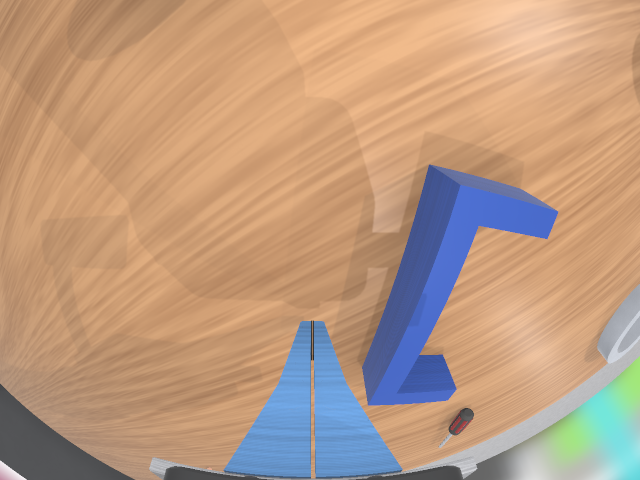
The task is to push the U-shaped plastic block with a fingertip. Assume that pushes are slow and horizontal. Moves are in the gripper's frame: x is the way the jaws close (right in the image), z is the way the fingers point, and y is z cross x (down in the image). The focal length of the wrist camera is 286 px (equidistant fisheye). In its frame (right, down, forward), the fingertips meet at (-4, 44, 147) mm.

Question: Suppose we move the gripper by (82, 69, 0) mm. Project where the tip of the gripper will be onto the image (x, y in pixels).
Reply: (425, 384)

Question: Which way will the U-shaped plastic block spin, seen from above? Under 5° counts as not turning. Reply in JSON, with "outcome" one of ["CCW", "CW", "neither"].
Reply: {"outcome": "CCW"}

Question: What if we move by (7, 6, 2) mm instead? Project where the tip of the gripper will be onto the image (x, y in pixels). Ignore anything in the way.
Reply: (325, 328)

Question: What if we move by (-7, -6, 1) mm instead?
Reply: (298, 313)
